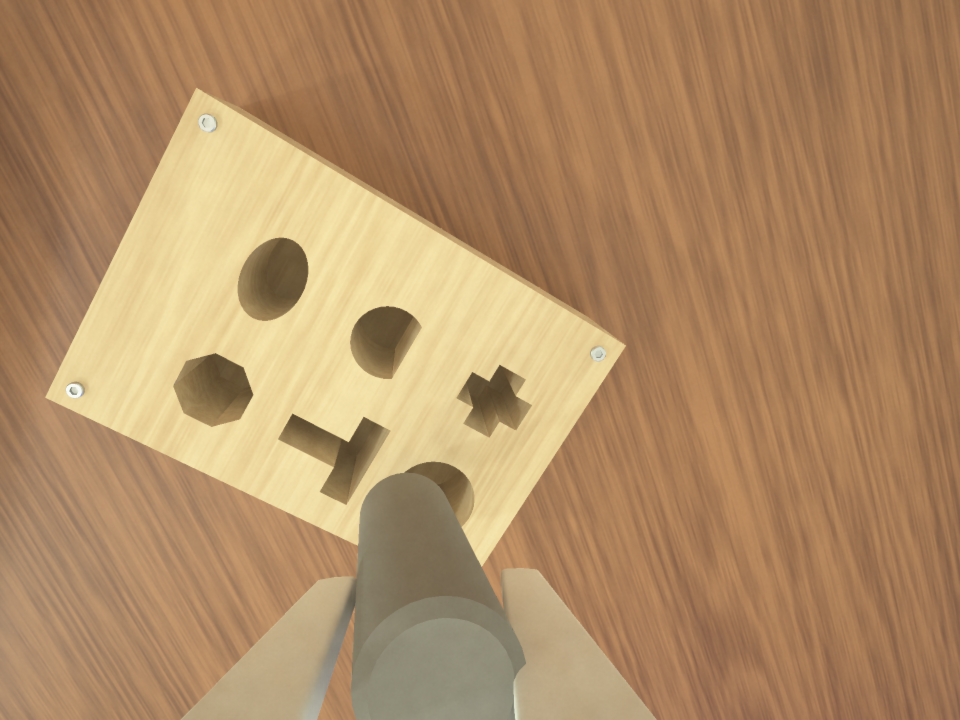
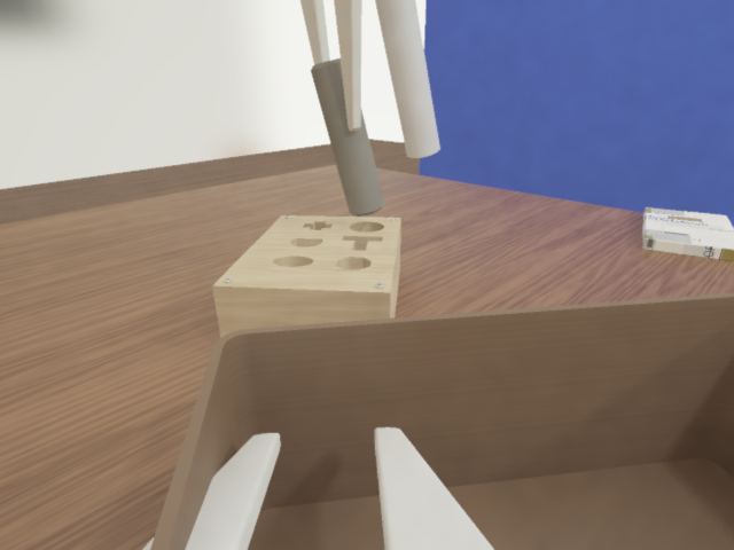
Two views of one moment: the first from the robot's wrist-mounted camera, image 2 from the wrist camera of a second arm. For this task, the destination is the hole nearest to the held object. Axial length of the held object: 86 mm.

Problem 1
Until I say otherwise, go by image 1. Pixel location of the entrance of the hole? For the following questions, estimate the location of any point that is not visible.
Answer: (432, 500)
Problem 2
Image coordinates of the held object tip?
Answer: (405, 515)
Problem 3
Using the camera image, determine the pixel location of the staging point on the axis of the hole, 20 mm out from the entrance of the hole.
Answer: (435, 538)
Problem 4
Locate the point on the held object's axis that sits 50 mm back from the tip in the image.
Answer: (420, 587)
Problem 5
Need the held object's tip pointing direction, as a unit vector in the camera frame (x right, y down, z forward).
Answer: [-0.16, -0.02, 0.99]
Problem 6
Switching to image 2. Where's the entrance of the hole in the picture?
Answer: (366, 226)
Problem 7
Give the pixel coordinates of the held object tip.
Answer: (367, 210)
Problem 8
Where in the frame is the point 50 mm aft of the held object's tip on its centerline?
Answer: (346, 128)
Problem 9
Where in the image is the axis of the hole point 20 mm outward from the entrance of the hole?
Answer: (366, 196)
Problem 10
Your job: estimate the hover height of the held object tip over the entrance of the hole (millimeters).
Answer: 12.8 mm
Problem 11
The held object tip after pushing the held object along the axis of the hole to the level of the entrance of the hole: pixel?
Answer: (367, 230)
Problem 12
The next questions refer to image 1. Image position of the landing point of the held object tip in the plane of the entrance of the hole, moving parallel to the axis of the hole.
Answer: (405, 493)
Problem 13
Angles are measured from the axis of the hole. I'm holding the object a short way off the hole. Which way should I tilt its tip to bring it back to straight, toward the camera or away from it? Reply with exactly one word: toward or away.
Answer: toward
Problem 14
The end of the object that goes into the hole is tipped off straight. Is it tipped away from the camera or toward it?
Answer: away
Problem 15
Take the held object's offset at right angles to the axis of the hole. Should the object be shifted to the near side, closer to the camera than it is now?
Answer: No
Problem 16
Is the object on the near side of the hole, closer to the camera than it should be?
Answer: Yes
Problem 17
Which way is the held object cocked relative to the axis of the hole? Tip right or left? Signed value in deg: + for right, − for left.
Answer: -4
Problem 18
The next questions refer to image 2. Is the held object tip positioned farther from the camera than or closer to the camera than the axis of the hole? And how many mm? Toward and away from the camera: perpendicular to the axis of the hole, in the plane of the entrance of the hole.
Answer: Closer, 7.6 mm
